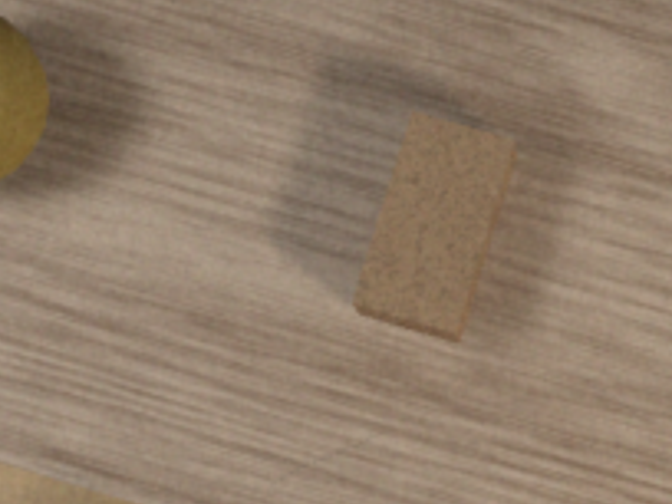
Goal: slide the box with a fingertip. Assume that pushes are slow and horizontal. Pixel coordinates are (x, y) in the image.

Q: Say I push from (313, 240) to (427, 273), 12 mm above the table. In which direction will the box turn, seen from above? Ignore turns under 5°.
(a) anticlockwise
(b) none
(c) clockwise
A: a
